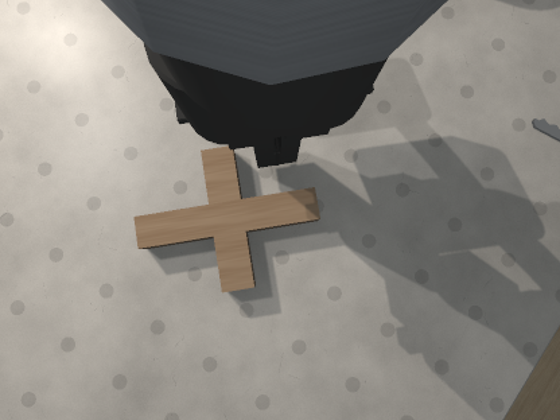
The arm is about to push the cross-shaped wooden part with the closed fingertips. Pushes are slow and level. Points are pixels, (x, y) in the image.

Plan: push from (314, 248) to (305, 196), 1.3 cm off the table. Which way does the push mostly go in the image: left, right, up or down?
up

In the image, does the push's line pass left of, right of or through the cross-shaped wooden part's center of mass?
Right of it

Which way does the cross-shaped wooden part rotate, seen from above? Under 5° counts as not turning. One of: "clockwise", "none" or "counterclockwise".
counterclockwise
